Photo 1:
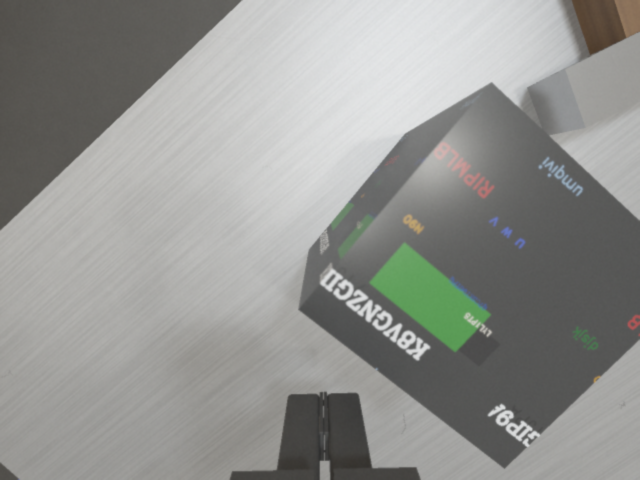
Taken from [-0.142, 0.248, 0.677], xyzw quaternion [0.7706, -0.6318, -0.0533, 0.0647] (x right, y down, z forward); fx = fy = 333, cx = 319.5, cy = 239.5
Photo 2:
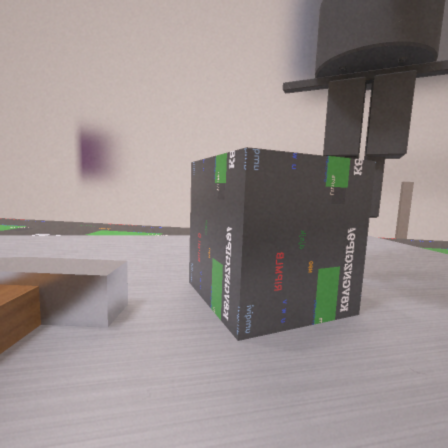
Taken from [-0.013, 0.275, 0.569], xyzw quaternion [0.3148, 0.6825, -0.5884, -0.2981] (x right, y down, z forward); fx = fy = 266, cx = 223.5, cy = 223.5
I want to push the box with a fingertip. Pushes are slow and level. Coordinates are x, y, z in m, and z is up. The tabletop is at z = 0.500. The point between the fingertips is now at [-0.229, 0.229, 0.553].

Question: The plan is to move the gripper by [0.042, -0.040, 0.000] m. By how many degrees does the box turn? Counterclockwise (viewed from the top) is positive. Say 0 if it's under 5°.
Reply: 30

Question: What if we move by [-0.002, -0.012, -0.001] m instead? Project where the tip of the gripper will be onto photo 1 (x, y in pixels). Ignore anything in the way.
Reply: [351, 411]
